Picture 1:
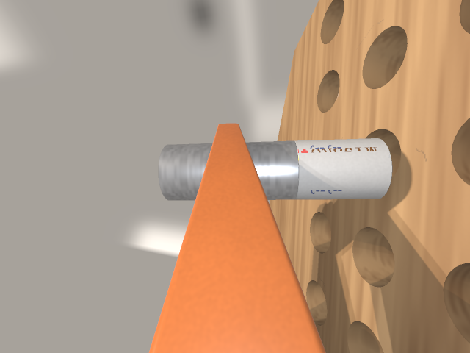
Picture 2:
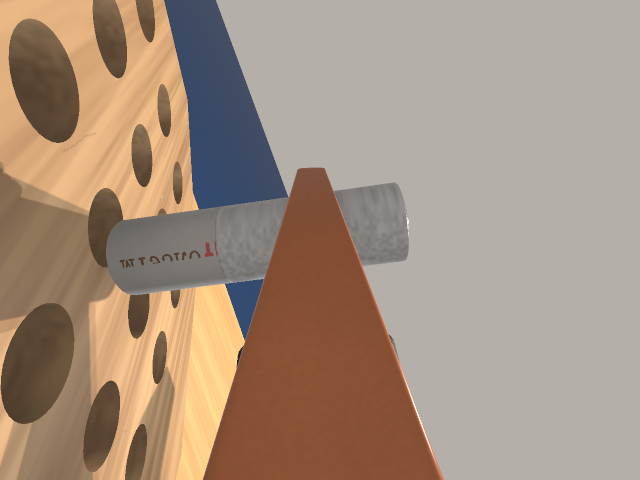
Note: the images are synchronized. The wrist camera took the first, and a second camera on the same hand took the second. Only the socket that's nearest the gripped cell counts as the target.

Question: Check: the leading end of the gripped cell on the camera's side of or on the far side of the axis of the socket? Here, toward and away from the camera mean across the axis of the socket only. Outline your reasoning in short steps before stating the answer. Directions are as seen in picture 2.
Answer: Picture 2: leading end at (131, 257), socket at (107, 227)
Picture 1: leading end at (376, 168), socket at (376, 157)
Let g be the gap along the axis, d the offset away from picture 2's camera, and s the offset downward in picture 2
s ≈ 7.0 mm
In picture 2 it looks 4.8 mm out along the axis: 0.93 g + 0.37 d - 0.02 s = 4.8
In picture 1 it looks 3.3 mm across the axis (down is positive): -0.78 d + 0.62 s = 3.3
Solving: g = 4.8 mm, d = 1.3 mm
Answer: Far side

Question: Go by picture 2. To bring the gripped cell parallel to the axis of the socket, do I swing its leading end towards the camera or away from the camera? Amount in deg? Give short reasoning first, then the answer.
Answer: If it were straight, the gripped cell would be seen about 71° from end-on
It's seen about 57° from end-on
Its tail end leans 71 - 57 = 14° towards the camera, so its leading end points away from the camera
Answer: Towards, 14°

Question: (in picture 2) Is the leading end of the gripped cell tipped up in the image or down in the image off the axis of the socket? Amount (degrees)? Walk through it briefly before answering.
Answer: Leading end at (131, 257)
50 mm back along its center line: (336, 230)
If it were straight, that would be at (332, 258)
The difference has a component of 28.0 px up in the image
At about 3.95 px/mm, that's 28.0 / 3.95 = 7.1 mm
Its tail end leans asin(7.1 / 50) = 8° that way, so its leading end points down in the image
Answer: Down, 8°

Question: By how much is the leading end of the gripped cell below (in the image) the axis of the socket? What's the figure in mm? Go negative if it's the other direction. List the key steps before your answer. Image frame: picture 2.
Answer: Leading end at (131, 257), socket at (107, 227)
Gap along the axis ≈ 4.8 mm
Pushed straight in, it lands at (109, 257)
Its miss has a component of 29.3 px down in the image
Scale that way ≈ 4.2 px/mm
Offset = 29.3 / 4.2 = 7.0 mm
Answer: +7.0
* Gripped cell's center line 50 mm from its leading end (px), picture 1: (213, 171)
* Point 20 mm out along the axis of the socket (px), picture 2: (197, 229)
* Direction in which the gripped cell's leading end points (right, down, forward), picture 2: [-0.99, 0.13, 0.05]
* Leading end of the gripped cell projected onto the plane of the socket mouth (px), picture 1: (390, 169)
